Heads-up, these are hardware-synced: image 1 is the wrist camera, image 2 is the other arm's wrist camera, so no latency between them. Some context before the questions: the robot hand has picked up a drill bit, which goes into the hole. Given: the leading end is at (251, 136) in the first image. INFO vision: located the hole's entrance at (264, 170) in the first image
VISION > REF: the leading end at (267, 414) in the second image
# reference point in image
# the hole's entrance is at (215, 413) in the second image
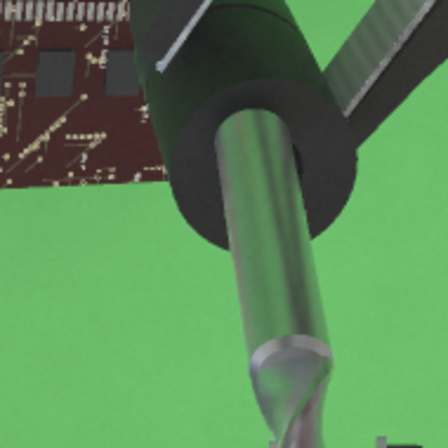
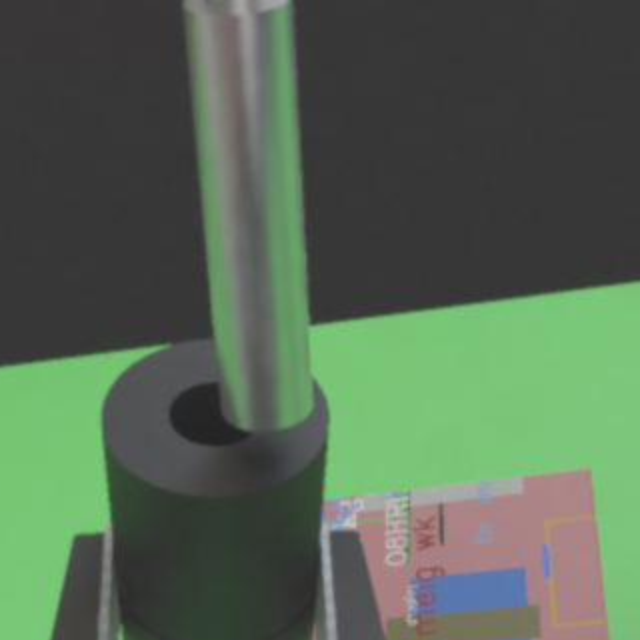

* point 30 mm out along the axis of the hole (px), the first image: (330, 335)
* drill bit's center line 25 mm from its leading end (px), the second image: (243, 74)
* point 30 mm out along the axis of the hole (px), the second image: (211, 46)
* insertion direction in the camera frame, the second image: [0.00, 0.64, 0.77]
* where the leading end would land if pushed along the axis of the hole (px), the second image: (267, 437)
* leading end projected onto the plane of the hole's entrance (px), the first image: (247, 125)
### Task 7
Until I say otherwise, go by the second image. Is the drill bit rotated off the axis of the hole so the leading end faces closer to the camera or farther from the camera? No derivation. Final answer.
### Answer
closer
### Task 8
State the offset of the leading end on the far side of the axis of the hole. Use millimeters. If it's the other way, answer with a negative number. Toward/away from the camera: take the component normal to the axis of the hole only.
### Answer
-2.5
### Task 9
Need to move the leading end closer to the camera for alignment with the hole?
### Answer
no
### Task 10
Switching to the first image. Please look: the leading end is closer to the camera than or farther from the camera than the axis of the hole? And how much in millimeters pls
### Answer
closer, 4.7 mm
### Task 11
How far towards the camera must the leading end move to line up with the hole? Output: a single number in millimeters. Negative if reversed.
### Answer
-4.7
